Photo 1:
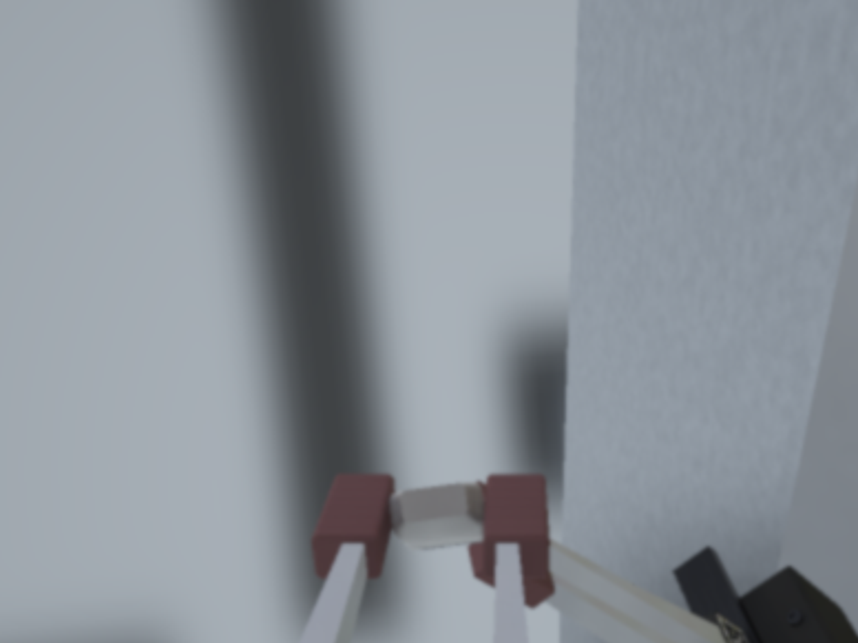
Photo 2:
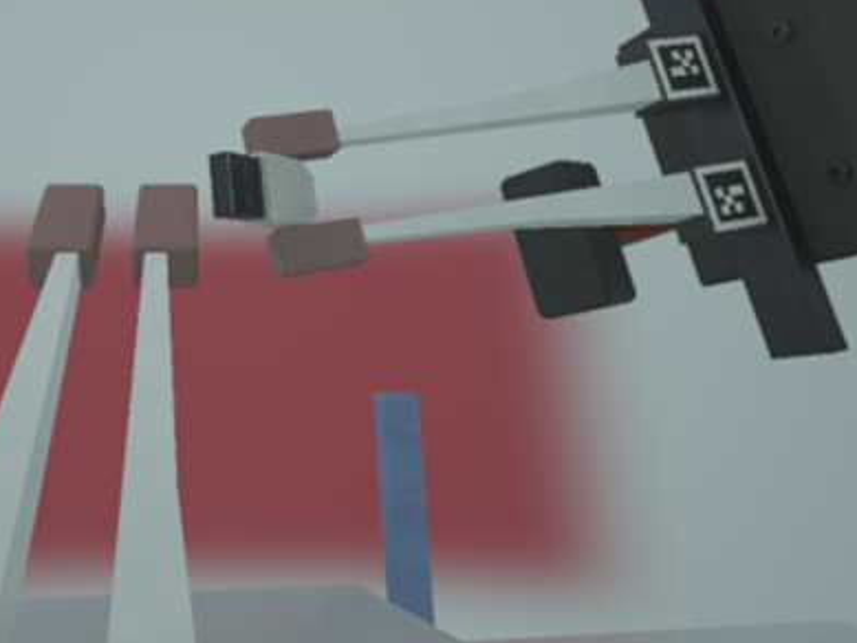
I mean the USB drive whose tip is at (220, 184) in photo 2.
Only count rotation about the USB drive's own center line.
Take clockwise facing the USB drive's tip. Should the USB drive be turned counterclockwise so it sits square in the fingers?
yes
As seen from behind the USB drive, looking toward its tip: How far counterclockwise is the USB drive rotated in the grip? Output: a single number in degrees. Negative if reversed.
8
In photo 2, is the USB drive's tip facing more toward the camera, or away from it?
toward
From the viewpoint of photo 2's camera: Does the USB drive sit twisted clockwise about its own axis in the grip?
yes
